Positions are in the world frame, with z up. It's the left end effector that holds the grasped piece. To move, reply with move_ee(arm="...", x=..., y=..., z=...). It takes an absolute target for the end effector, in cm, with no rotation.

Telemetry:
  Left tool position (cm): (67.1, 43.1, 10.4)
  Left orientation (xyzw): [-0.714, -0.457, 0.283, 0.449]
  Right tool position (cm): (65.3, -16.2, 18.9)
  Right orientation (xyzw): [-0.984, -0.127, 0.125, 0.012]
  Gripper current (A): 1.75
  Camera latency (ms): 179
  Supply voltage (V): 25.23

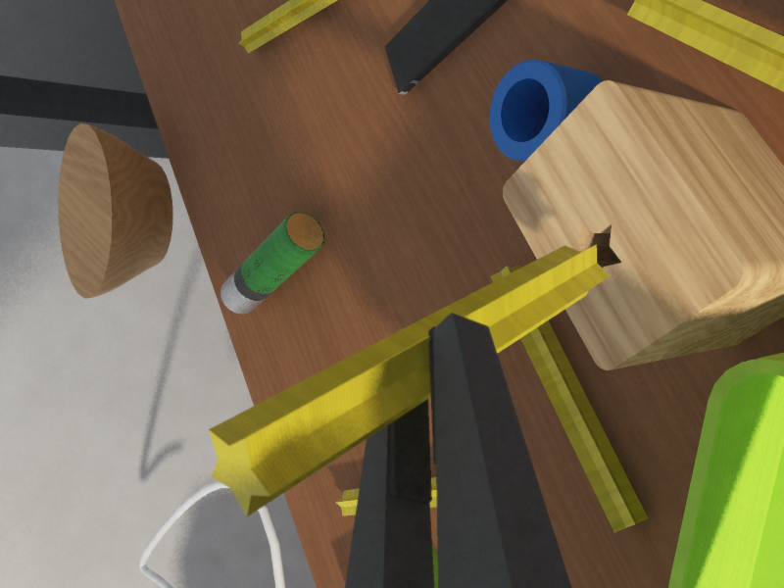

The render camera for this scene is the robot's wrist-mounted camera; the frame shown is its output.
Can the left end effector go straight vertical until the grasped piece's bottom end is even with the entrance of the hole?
move_ee(arm="left", x=67.1, y=43.1, z=9.3)
